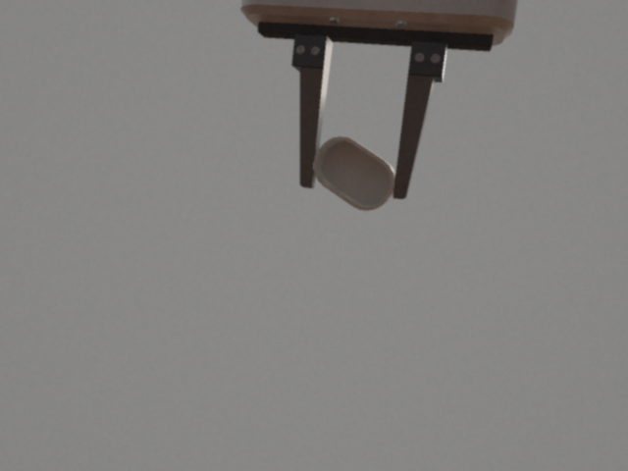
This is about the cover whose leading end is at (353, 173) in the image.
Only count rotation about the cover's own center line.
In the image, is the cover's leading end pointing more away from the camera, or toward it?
Toward
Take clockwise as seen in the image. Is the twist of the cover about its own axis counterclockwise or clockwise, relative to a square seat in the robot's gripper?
Clockwise
